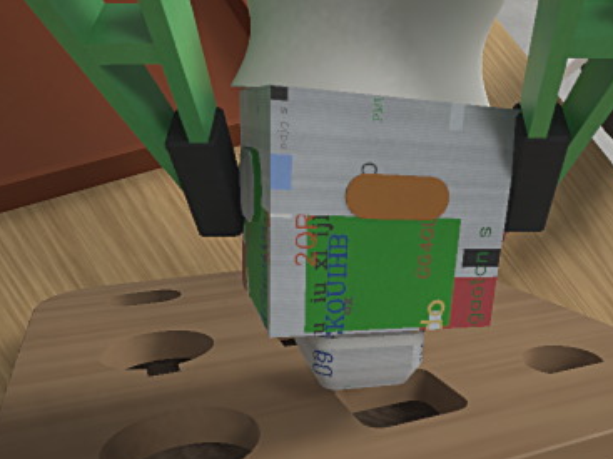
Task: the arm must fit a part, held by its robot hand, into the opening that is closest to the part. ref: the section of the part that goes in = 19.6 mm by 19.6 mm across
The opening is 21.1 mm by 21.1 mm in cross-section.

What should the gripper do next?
Tilt the part's rear end 5.1° left, pivoting on its tip. Turn it 4.2° counterclockwise, as seen from its rear end. Shift the part 7.9 mm right. Then guide it straight in.
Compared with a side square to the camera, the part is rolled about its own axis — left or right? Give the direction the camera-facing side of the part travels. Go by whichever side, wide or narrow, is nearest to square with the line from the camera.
right
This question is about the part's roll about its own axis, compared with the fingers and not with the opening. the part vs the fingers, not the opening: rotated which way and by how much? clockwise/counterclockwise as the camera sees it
counterclockwise, 19.9°
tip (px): (354, 369)
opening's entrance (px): (398, 395)
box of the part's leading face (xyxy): [303, 351, 410, 390]
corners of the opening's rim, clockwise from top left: (326, 384), (421, 365), (476, 406), (368, 432)
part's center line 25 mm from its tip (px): (362, 233)
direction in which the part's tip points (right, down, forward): [-0.08, 0.93, 0.36]
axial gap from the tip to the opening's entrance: 5.5 mm
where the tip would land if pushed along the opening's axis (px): (355, 396)
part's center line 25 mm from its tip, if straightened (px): (349, 233)
